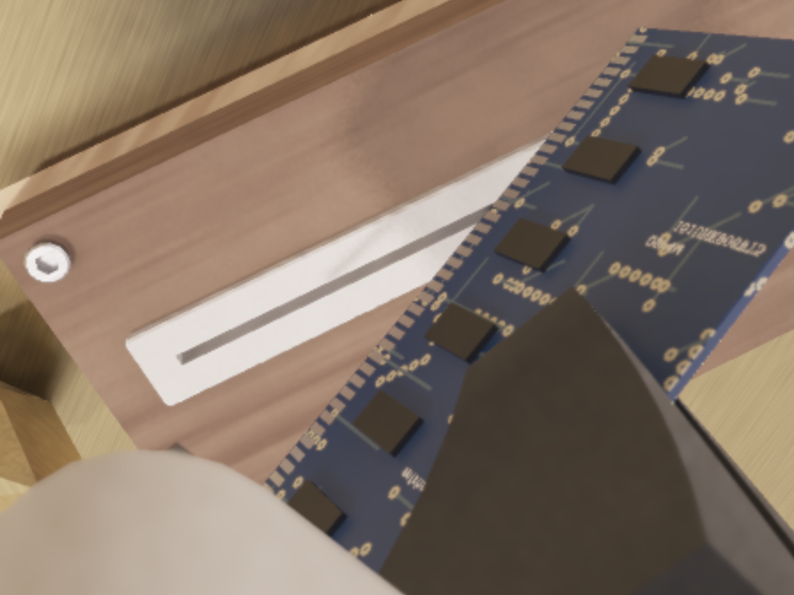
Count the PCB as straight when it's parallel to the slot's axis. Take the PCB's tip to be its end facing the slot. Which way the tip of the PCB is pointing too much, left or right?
It points too much to the left.
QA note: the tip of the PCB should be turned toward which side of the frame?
Right
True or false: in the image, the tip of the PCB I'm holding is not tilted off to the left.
False
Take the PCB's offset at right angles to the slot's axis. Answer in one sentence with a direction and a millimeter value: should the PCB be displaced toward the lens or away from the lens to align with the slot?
It should be displaced 4 mm away from the lens.
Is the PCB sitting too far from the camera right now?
No
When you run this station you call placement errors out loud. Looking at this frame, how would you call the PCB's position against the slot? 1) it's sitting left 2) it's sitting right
1
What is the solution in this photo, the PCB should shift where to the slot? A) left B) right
B
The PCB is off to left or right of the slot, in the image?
Left
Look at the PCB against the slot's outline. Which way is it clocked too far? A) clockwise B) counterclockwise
B
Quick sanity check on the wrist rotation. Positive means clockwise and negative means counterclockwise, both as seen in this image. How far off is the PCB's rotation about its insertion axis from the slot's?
-18.3°
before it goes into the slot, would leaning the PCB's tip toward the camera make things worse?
no
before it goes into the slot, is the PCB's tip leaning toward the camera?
no
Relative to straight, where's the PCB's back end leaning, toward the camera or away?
It's leaning toward the camera.
